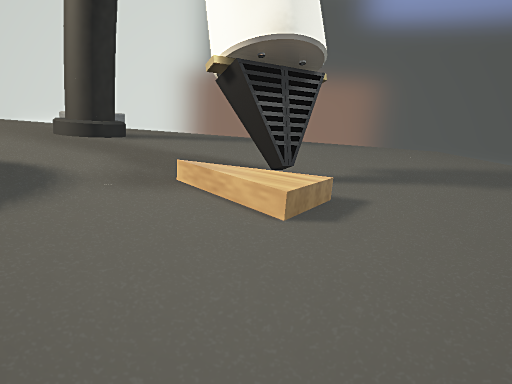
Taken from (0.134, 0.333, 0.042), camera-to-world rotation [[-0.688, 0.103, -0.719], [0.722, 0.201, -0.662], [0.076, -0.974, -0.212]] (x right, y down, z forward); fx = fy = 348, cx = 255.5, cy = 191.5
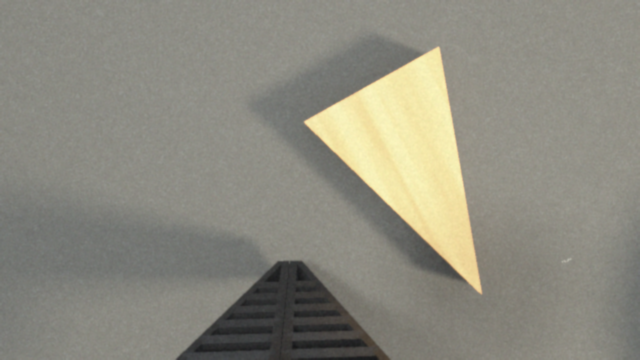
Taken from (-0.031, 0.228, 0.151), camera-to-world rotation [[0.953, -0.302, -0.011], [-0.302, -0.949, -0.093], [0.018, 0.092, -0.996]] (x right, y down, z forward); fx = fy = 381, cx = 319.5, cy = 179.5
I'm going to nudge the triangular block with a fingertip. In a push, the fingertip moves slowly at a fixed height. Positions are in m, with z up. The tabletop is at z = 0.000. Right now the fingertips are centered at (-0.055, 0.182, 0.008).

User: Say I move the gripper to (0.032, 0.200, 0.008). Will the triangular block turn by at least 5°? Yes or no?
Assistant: Yes

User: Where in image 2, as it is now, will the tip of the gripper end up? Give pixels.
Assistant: (494, 164)

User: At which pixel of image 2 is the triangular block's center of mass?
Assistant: (405, 156)
